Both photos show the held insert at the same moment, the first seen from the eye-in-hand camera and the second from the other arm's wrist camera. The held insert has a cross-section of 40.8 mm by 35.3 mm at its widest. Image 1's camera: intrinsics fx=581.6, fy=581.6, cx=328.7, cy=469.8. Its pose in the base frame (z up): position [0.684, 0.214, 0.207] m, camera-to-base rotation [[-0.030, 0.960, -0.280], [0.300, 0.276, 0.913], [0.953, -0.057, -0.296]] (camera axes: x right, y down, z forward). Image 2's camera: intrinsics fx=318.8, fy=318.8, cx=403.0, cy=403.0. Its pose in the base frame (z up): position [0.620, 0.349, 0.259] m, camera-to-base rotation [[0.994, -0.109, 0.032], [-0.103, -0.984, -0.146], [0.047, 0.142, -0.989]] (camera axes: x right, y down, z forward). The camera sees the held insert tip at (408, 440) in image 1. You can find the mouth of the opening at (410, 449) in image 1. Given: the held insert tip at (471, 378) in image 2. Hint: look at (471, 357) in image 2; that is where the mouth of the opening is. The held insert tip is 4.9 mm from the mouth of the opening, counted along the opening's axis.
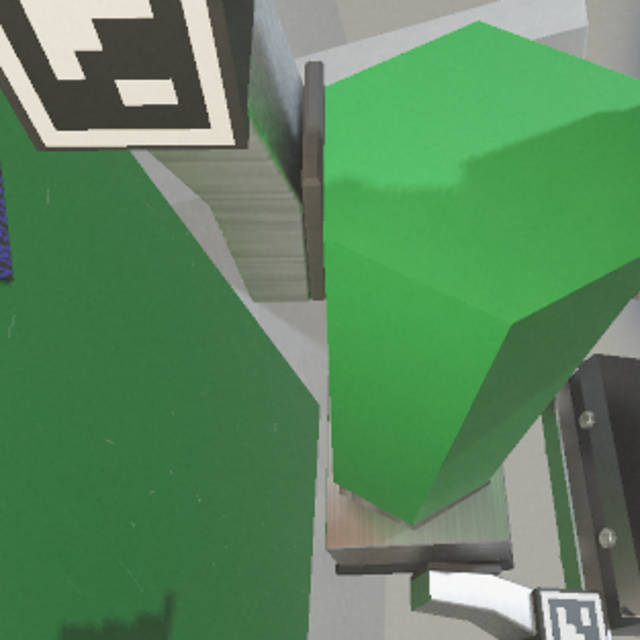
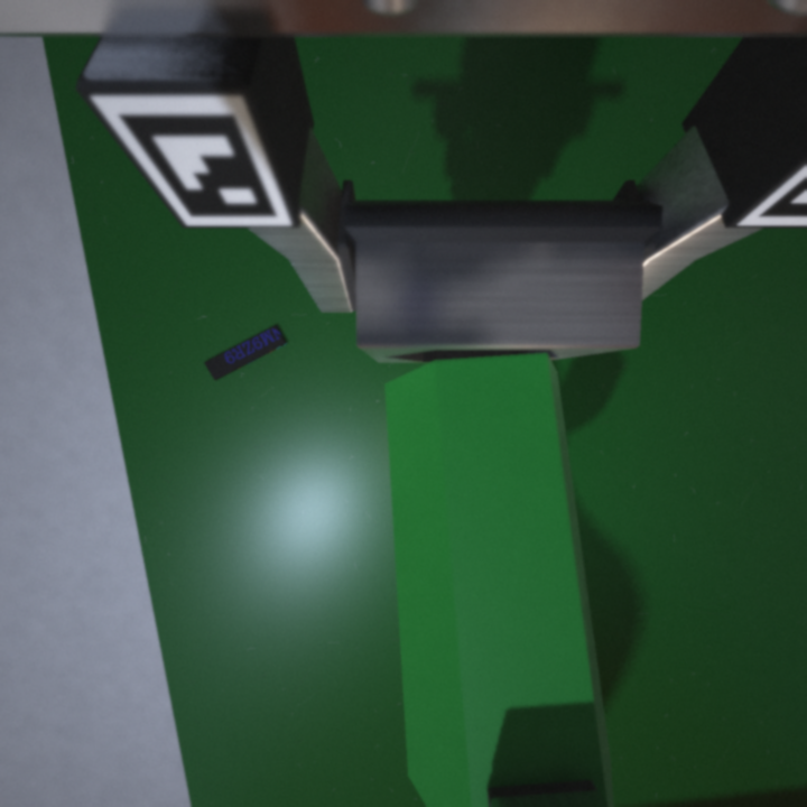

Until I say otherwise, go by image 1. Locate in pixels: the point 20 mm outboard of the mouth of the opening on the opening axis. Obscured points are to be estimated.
(401, 410)
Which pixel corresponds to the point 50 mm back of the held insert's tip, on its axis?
(444, 319)
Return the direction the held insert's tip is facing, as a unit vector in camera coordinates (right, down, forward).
[0.02, 0.32, 0.95]
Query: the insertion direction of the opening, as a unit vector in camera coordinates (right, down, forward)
[0.22, 0.38, 0.90]
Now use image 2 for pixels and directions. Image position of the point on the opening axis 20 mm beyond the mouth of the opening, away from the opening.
(470, 441)
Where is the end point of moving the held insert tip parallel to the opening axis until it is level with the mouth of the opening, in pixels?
(471, 357)
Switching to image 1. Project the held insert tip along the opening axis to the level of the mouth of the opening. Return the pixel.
(410, 449)
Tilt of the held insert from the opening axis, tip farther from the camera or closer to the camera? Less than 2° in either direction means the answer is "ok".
farther
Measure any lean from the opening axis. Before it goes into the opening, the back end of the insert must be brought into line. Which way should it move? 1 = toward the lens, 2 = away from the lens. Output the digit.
2
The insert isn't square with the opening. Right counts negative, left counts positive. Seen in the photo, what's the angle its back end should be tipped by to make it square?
11.1°
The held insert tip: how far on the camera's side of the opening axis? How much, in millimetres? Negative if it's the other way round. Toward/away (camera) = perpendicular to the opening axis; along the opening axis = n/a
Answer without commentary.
0.0
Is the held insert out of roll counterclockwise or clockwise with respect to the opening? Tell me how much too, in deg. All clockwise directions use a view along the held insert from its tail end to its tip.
0.0°
